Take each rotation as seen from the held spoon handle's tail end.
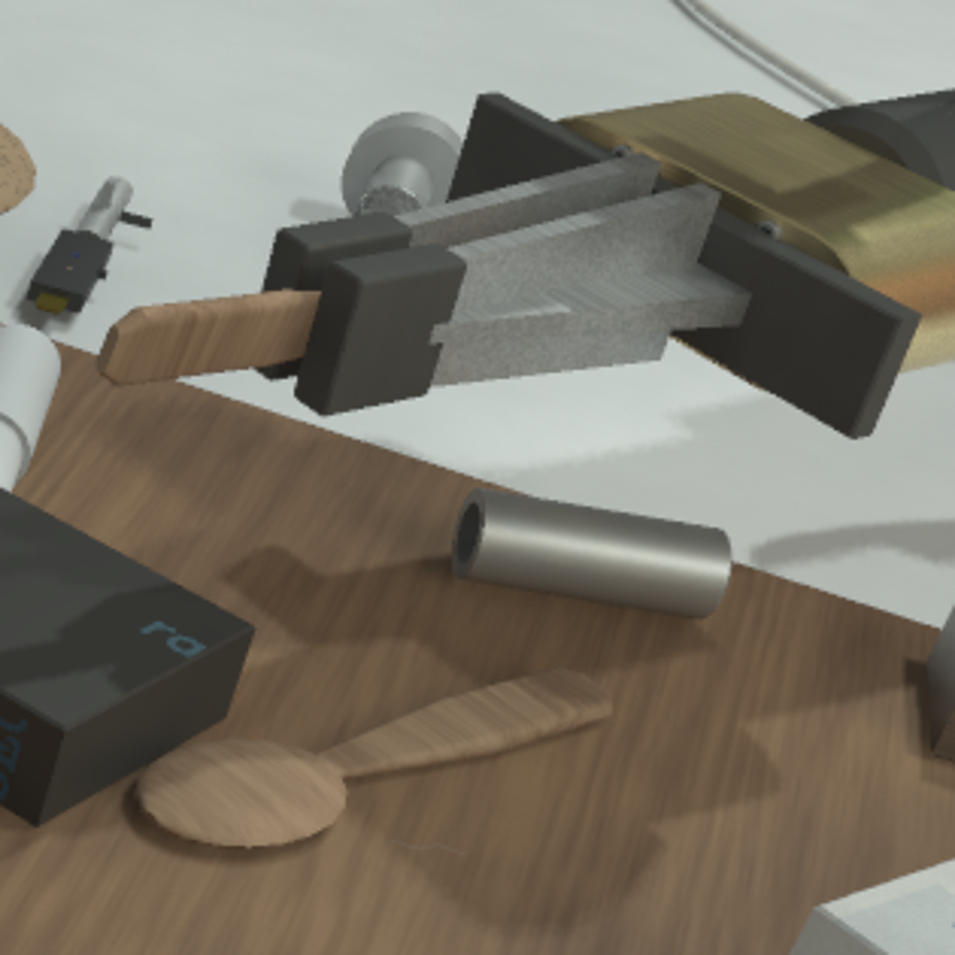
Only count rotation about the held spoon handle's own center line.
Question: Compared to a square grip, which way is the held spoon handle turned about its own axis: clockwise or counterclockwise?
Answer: Counterclockwise
